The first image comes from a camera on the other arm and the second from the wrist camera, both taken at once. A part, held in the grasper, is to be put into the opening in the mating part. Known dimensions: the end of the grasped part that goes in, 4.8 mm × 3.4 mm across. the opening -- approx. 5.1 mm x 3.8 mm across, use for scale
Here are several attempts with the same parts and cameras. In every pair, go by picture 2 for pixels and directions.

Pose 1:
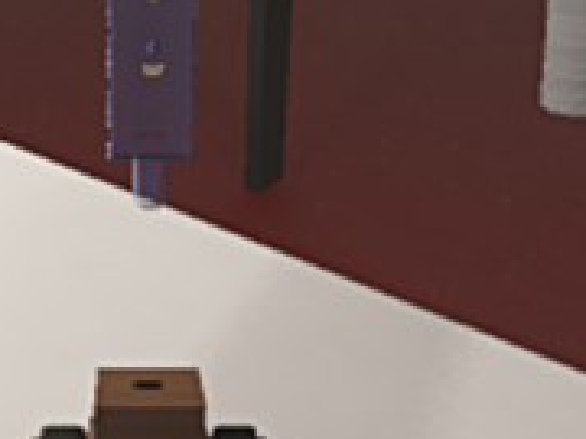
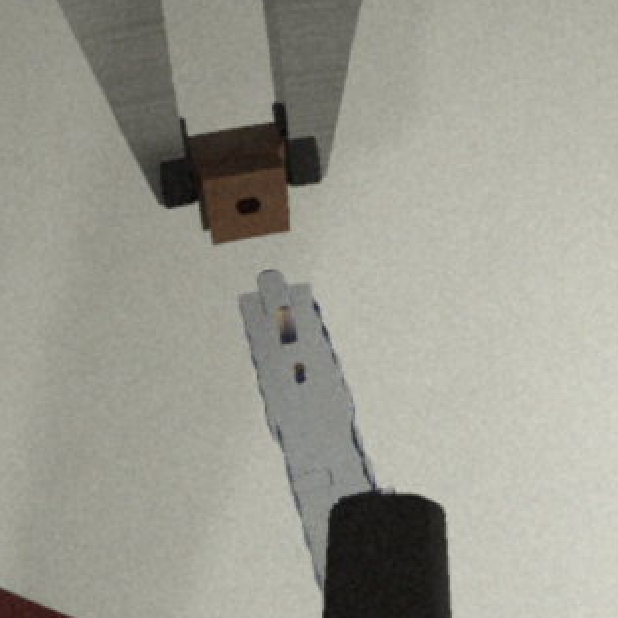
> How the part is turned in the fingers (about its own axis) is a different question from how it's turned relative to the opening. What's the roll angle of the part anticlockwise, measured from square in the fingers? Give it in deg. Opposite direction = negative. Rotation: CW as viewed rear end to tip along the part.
0
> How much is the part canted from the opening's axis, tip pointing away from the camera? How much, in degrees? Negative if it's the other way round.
0
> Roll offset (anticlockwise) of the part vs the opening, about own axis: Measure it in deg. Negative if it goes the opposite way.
0
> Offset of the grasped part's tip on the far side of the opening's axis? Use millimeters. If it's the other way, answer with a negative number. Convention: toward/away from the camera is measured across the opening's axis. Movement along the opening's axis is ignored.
0
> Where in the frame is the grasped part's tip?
[268, 275]

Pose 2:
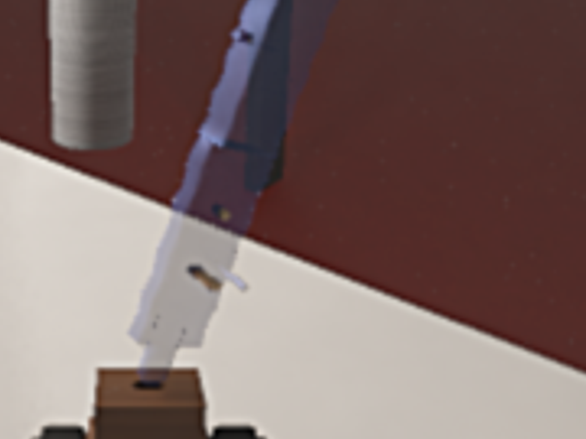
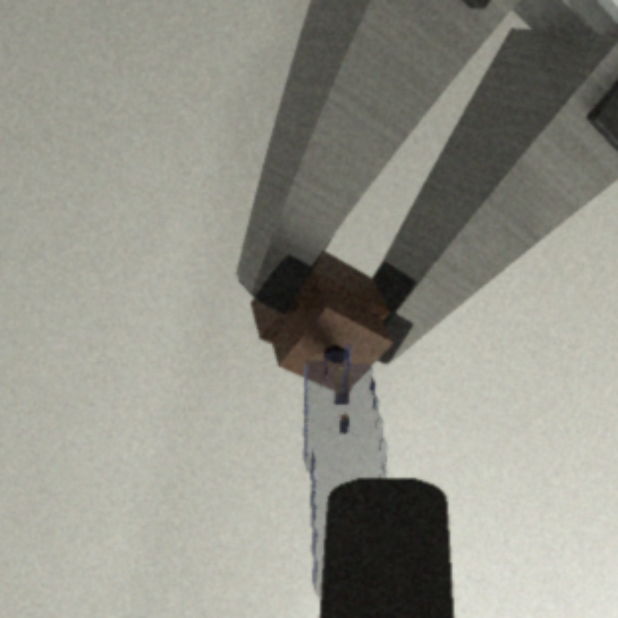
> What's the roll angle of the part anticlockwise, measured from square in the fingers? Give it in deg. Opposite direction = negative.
-9
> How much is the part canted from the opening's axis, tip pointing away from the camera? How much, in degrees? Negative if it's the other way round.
18
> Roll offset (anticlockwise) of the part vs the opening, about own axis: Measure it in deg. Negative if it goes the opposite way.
31
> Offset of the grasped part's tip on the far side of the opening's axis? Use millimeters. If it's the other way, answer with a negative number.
0
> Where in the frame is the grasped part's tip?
[336, 356]

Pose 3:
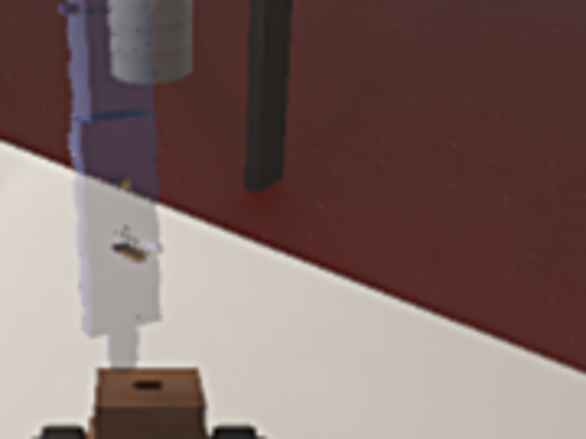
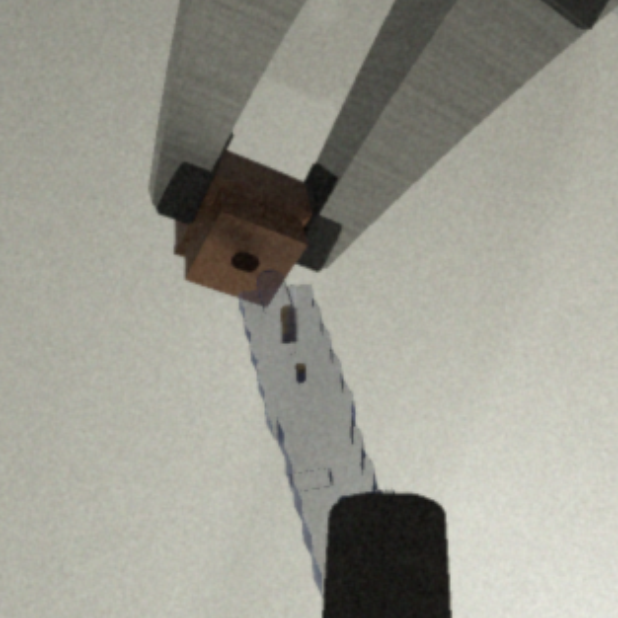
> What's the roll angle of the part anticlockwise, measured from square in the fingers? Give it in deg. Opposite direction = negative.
-4
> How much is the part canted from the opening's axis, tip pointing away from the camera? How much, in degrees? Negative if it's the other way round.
3
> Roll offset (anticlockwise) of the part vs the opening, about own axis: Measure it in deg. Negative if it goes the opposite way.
29
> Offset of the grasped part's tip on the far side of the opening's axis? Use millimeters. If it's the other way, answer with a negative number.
1
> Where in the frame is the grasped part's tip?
[268, 275]
